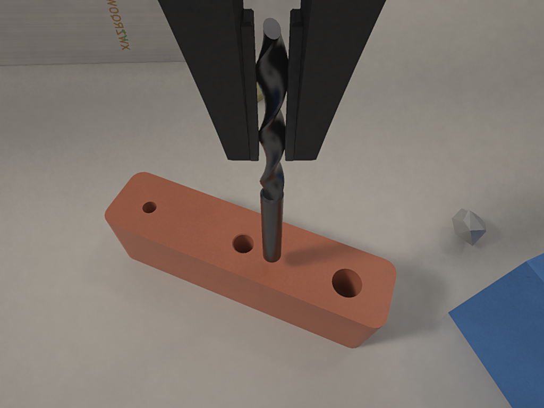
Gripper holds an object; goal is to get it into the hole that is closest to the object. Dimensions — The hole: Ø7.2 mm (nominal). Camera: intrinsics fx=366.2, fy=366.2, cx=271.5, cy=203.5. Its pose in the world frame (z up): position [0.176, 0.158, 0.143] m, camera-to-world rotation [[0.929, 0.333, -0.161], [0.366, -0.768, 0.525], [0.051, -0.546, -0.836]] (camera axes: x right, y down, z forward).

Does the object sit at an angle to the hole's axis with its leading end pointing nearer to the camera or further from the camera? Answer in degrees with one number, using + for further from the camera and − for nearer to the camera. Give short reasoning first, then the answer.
Leading end at (271, 255)
50 mm back along its center line: (271, 148)
If it were straight, that would be at (284, 151)
The difference has a component of 3.1 px further from the camera
At about 3.63 px/mm, that's 3.1 / 3.63 = 0.9 mm
Its tail end leans asin(0.9 / 50) = 1° that way, so its leading end points nearer to the camera
Answer: -1

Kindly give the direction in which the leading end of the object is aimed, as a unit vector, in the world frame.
[0.05, 0.00, -1.00]

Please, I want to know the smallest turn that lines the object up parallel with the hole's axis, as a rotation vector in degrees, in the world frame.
[0, 3, 0]

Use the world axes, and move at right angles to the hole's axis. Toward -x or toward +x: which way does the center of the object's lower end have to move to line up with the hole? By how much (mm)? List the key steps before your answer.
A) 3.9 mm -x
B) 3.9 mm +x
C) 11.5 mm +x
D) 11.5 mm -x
Move to the right ≈ -9.6 mm, along [0.94, 0.35, 0.00]
Move further from the camera ≈ 7.1 mm, along [-0.35, 0.94, 0.00]
x: -9.6 × 0.94 + 7.1 × -0.35 = -11.5 mm
Answer: D

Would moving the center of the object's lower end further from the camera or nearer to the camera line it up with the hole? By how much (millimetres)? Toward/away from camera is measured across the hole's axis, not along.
further, 7.1 mm

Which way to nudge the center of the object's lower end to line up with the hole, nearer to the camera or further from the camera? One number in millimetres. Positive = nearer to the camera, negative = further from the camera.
-7.1

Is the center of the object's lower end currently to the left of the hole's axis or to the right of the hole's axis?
right

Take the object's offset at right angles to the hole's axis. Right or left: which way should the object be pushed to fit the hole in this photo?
It should be pushed to the left.

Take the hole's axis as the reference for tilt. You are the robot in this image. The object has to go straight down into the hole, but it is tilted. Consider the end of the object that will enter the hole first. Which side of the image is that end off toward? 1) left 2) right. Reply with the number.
2

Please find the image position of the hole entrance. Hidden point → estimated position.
(243, 243)

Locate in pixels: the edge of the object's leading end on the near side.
(271, 261)

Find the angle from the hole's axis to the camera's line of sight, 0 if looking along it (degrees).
27°

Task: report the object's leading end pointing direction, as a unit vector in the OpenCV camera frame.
[0.00, 0.56, 0.83]

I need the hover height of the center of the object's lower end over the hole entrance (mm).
6.4 mm

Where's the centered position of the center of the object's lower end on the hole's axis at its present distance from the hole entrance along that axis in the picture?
(243, 234)

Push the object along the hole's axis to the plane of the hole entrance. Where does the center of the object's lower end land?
(270, 263)

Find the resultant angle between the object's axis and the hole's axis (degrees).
3°
